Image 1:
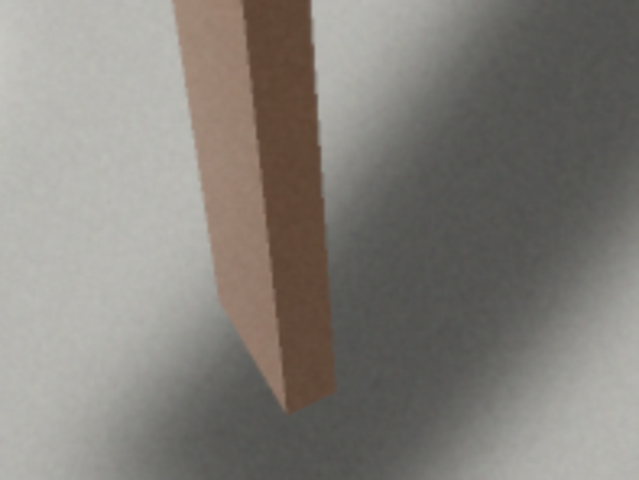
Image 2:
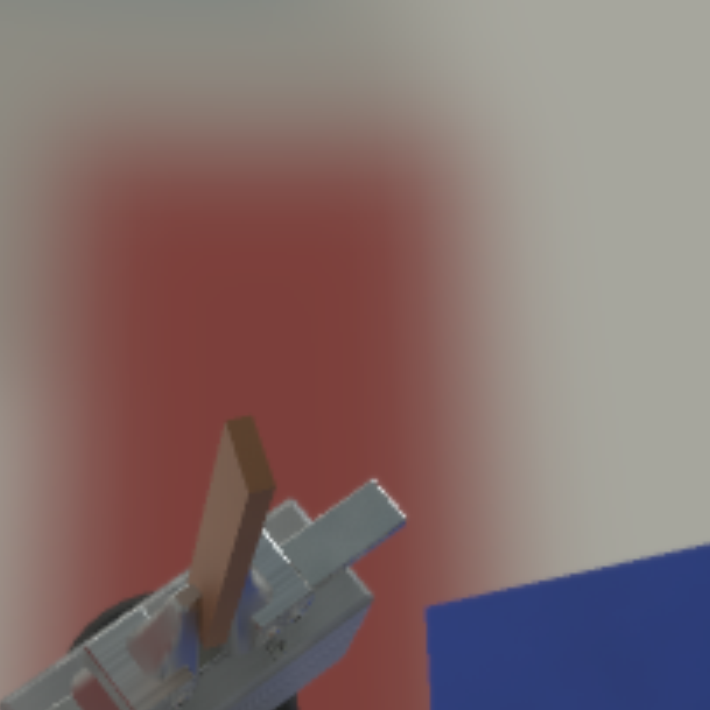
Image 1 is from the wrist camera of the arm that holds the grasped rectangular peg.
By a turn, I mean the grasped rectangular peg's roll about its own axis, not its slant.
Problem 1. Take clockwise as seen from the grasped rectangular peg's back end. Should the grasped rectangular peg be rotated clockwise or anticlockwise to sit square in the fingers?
clockwise
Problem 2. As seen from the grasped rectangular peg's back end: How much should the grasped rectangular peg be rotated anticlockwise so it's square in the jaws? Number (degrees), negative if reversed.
-21
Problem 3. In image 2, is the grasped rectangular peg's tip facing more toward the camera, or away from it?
toward
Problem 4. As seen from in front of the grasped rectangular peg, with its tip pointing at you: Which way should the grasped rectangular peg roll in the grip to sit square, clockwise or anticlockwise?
anticlockwise
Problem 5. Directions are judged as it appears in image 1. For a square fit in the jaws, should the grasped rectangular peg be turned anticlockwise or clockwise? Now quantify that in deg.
21° clockwise
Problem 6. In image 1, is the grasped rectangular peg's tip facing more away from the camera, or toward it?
away
